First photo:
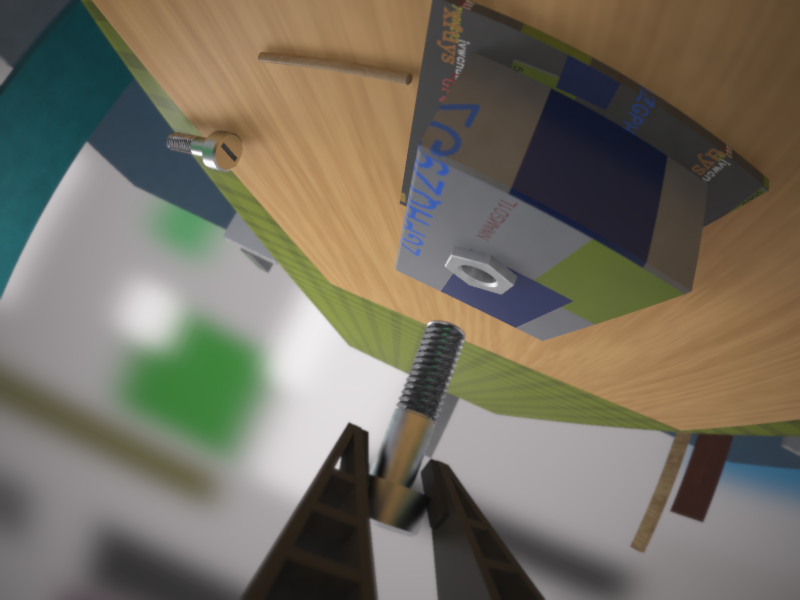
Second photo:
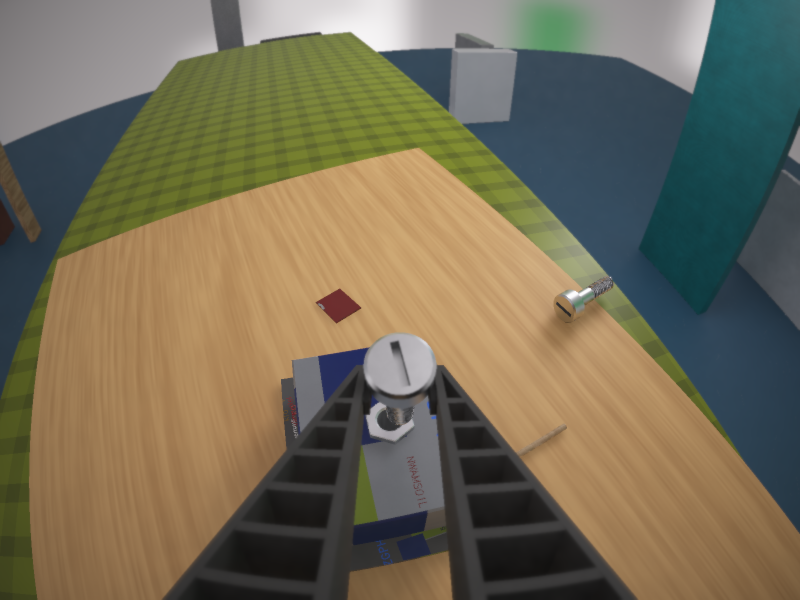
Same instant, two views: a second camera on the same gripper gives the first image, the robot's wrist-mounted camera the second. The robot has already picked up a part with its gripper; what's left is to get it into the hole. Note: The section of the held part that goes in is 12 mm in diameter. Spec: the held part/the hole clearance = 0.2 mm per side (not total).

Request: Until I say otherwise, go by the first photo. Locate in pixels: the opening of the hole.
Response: (477, 276)
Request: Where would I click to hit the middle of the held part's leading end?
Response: (446, 330)
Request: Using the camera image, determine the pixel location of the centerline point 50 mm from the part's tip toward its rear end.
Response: (384, 497)
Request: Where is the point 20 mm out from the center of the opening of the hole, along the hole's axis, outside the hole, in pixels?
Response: (452, 331)
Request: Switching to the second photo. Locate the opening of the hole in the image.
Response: (389, 418)
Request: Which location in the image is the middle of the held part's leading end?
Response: (400, 412)
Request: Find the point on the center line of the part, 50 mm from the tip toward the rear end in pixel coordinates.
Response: (400, 371)
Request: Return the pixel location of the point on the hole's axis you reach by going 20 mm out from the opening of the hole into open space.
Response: (388, 397)
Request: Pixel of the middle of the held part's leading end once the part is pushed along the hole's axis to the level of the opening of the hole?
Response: (400, 435)
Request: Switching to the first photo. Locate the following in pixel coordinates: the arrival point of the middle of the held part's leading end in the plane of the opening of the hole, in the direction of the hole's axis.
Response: (476, 263)
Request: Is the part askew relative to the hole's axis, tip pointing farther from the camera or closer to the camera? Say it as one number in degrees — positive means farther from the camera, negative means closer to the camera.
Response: 13
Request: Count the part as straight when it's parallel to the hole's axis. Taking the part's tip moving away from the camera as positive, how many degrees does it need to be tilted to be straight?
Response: -13°
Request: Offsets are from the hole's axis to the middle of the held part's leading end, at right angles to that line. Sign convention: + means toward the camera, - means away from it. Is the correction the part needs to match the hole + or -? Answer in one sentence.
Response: The correction is -.
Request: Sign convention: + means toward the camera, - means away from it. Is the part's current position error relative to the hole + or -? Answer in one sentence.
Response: The error is +.
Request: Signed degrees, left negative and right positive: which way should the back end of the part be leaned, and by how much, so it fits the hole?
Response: -5°
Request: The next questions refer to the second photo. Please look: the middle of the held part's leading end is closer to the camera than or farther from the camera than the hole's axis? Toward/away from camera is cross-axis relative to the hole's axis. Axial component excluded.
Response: Closer
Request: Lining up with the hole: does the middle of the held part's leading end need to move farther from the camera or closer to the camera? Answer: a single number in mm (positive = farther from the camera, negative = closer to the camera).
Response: 9
